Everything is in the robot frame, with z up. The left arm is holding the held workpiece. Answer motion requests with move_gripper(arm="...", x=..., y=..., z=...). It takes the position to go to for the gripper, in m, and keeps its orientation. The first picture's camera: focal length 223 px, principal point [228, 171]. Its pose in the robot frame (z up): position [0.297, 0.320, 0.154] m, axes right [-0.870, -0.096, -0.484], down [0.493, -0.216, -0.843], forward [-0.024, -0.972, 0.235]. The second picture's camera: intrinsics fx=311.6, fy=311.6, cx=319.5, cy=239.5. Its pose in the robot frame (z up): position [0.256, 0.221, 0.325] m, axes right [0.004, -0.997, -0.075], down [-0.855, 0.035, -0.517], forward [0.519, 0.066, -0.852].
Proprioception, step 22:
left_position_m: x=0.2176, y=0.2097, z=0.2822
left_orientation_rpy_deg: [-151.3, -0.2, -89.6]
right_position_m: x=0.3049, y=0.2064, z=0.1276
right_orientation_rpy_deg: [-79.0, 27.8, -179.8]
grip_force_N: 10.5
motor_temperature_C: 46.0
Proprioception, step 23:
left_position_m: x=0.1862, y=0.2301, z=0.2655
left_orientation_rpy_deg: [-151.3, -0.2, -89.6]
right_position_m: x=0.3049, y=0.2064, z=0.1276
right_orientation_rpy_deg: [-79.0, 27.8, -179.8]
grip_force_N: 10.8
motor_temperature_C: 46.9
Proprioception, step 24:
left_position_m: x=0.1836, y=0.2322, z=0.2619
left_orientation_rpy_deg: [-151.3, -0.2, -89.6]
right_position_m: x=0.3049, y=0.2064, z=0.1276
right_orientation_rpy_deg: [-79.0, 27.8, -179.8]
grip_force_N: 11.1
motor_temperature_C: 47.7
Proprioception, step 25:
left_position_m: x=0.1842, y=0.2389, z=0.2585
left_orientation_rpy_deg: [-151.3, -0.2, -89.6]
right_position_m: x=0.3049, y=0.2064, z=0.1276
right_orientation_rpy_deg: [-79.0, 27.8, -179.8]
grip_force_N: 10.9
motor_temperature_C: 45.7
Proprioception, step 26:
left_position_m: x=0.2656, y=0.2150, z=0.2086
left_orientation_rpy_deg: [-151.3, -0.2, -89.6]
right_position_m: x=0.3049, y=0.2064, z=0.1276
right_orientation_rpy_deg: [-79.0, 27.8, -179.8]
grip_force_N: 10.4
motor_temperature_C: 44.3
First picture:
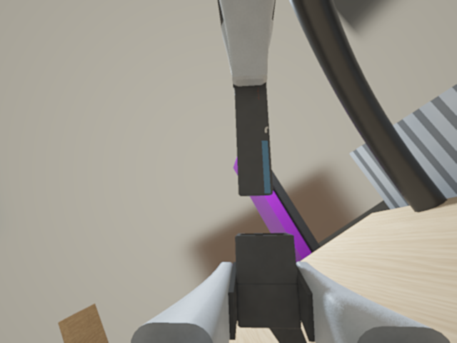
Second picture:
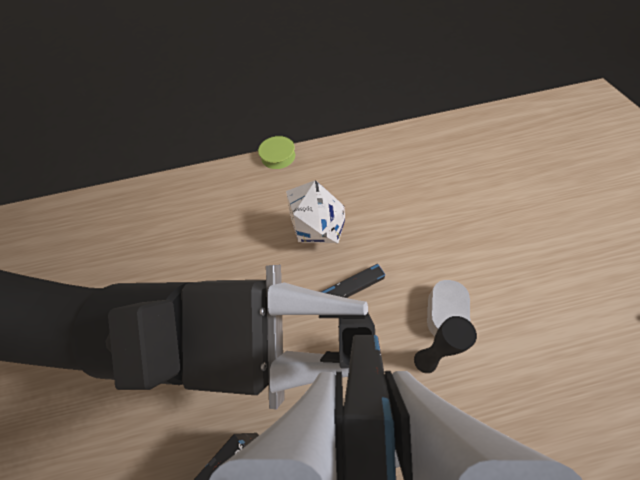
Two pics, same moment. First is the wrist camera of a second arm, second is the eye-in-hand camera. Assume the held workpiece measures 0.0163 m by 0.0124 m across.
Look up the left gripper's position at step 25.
x=0.1842, y=0.2389, z=0.2585
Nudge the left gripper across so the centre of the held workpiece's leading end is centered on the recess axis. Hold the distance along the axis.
move_gripper(arm="left", x=0.2634, y=0.2185, z=0.2075)
